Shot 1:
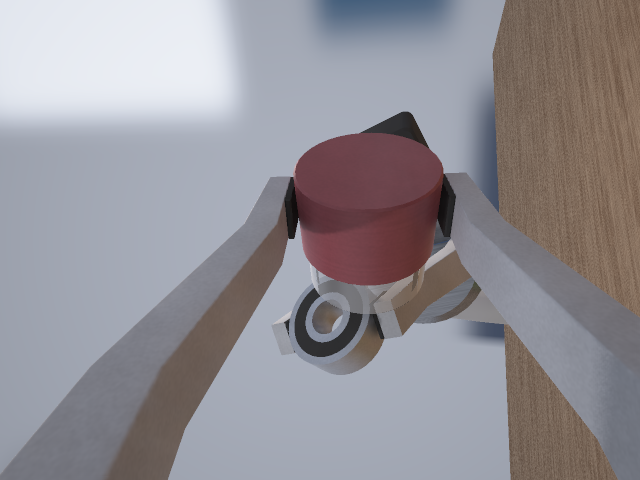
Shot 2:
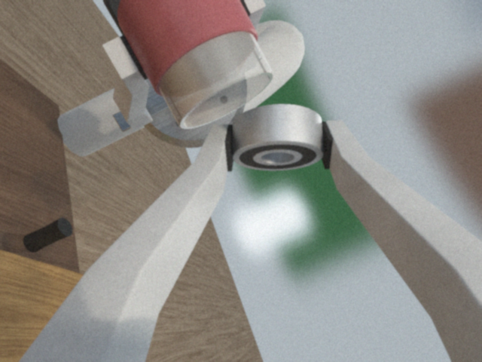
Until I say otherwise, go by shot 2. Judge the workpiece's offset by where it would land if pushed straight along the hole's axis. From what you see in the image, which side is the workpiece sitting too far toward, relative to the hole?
The right
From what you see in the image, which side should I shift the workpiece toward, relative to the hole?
The left
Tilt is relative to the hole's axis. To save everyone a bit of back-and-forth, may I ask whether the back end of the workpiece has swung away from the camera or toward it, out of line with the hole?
Toward
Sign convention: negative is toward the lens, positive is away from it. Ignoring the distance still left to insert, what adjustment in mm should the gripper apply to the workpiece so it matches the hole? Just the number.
-10
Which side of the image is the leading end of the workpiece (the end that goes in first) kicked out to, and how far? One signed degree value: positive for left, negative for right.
-25°
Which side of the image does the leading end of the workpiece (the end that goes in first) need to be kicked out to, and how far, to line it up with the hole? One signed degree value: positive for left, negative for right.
25°
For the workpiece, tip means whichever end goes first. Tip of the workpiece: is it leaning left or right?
Right.
